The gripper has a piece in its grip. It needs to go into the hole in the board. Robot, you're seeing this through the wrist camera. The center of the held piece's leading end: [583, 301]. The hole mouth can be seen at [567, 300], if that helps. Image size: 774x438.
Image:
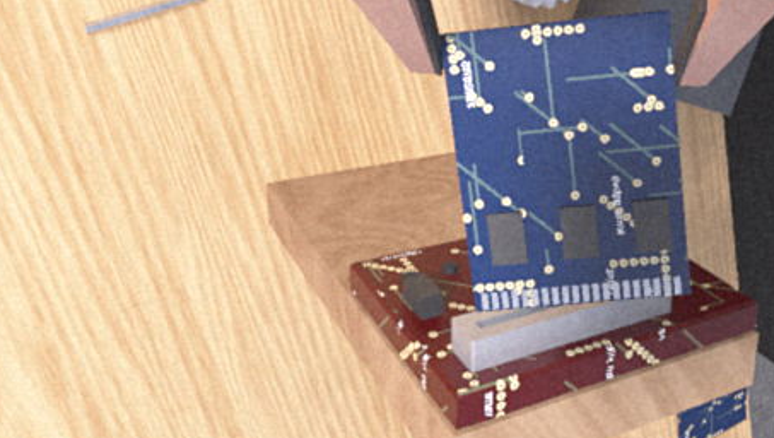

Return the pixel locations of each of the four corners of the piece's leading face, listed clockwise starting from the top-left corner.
[478, 308], [688, 291], [689, 294], [477, 312]
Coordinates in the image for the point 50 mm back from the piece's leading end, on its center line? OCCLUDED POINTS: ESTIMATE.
[556, 54]
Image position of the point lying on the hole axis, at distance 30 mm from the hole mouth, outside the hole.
[574, 170]
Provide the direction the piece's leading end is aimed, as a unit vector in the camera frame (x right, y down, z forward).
[0.11, 0.97, 0.21]
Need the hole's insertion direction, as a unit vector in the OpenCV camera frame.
[-0.04, 0.96, 0.29]
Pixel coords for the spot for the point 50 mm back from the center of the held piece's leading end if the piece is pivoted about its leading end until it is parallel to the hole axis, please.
[597, 57]
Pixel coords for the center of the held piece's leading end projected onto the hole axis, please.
[569, 269]
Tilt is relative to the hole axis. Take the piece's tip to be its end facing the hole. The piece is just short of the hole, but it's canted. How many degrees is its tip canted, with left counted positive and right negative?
-9°
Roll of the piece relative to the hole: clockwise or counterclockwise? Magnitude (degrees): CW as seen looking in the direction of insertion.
Clockwise, 33°
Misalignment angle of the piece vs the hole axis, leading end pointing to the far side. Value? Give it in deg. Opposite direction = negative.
-4
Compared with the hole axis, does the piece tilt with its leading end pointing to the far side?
No
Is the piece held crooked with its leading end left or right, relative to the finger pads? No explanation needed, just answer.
Right
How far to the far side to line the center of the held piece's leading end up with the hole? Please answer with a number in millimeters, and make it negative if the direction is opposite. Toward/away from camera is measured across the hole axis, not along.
13.2
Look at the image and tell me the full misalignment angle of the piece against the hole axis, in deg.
10°
